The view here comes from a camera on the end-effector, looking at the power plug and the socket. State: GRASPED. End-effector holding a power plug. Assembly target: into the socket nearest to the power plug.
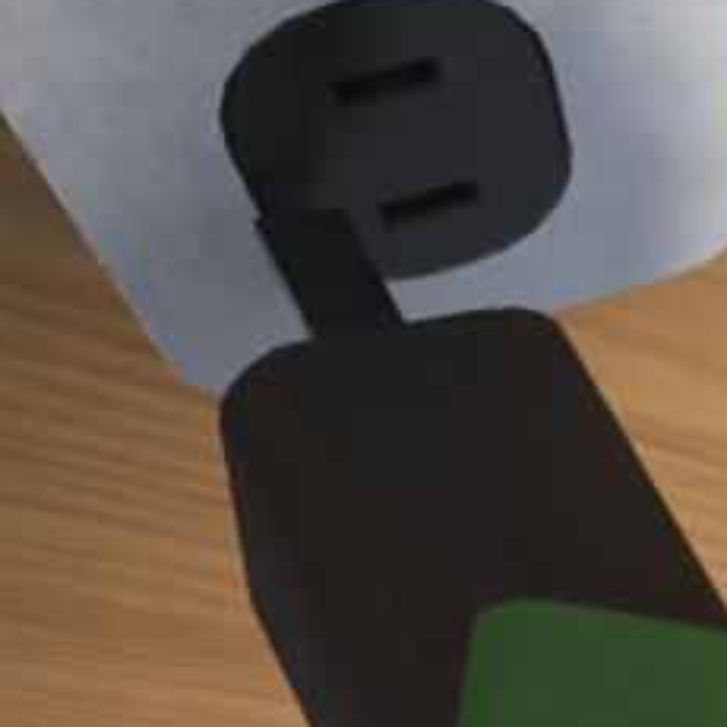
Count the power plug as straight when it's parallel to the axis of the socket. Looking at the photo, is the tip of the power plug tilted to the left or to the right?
To the left.
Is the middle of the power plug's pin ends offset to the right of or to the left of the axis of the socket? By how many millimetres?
Left, 10.8 mm
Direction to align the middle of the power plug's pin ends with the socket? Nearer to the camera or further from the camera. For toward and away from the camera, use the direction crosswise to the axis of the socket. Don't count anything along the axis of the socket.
Nearer
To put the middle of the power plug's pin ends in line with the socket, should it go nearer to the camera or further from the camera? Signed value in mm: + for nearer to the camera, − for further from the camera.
7.9
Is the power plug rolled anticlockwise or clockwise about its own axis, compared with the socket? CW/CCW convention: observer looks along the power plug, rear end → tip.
Clockwise
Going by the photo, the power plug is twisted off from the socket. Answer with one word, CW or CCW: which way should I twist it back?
CCW
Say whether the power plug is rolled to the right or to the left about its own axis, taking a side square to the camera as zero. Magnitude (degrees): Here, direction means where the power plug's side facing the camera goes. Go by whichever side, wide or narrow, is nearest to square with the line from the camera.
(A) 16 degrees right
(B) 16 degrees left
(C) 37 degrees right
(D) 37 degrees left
A
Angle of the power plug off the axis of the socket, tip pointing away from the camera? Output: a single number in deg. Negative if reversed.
6
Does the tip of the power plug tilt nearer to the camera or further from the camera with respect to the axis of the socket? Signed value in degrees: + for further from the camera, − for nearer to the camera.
6
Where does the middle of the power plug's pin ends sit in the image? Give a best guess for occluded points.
[303, 283]
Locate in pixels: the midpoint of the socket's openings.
[408, 147]
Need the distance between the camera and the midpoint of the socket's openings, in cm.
14.6 cm
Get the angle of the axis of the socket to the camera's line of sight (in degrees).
49 degrees
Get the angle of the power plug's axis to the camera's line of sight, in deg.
46 degrees
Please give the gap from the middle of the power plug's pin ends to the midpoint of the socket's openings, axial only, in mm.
2.5 mm
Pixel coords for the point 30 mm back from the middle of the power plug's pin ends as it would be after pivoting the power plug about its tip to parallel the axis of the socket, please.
[439, 614]
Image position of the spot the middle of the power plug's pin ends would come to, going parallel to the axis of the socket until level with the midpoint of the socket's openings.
[293, 257]
